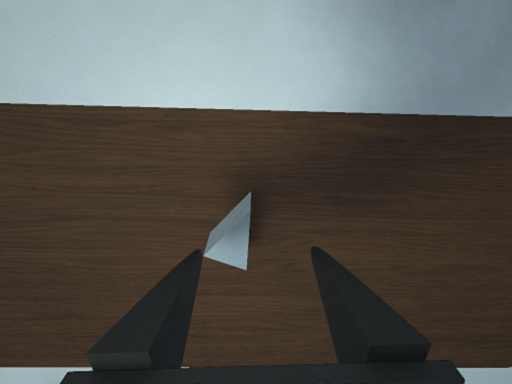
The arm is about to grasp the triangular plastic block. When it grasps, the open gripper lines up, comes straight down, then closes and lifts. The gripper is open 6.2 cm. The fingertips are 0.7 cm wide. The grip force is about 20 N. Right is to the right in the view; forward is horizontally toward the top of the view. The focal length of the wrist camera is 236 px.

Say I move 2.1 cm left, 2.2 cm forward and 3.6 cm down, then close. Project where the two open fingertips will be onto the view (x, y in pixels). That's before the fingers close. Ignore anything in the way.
[177, 193] and [270, 190]

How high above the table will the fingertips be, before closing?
1.1 cm

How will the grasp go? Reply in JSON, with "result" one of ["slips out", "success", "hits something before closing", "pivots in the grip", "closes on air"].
{"result": "success"}
